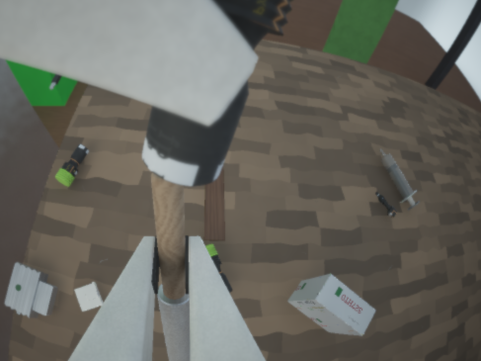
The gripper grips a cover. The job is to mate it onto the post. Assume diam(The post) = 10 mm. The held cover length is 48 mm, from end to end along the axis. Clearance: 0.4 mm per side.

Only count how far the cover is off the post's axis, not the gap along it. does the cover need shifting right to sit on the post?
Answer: no

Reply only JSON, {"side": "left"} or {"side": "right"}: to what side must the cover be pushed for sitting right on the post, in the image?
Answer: {"side": "left"}

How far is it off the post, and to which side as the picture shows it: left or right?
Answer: 3.4 mm to the right

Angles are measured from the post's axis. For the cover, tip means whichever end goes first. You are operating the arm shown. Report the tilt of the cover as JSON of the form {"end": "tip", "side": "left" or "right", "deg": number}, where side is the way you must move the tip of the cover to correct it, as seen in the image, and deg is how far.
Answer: {"end": "tip", "side": "right", "deg": 15}

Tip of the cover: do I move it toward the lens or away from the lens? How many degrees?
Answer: Toward the lens, 8°

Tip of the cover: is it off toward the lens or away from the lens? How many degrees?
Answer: Away from the lens, 8°

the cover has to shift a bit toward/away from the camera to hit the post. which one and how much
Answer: away, 24.5 mm

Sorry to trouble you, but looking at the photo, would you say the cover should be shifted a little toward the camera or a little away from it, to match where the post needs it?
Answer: away

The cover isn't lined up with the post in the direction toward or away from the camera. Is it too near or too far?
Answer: Too near
